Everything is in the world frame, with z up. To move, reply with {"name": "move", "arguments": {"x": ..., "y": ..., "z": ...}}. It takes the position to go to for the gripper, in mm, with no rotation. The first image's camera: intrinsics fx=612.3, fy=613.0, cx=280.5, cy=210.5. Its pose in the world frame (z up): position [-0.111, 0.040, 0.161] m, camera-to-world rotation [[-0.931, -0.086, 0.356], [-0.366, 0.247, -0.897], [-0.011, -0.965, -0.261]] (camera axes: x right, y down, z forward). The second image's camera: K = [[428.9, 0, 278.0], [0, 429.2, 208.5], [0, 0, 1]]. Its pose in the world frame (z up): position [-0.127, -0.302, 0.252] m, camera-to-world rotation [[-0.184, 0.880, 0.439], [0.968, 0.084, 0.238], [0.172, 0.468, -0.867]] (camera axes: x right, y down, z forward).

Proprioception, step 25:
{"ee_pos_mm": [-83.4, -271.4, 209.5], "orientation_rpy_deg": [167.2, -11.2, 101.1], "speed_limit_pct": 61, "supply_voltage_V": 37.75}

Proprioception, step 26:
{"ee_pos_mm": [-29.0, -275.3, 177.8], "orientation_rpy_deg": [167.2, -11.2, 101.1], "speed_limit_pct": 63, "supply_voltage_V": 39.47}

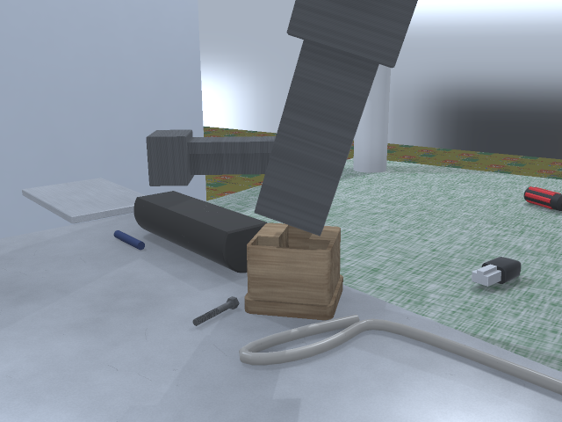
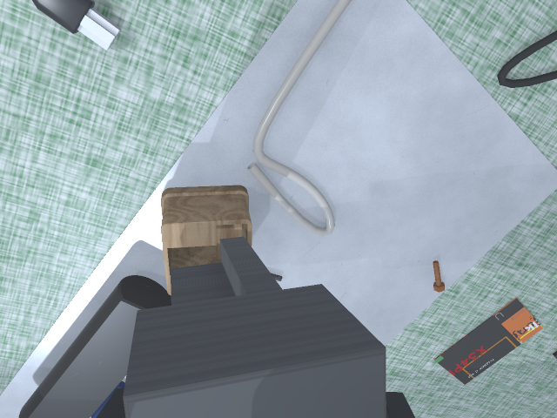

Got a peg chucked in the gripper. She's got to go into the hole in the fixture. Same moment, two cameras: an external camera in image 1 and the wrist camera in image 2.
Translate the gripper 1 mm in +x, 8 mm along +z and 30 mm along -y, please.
{"name": "move", "arguments": {"x": -28.0, "y": -305.3, "z": 185.8}}
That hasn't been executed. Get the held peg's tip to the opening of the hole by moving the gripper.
{"name": "move", "arguments": {"x": -30.0, "y": -275.5, "z": 163.8}}
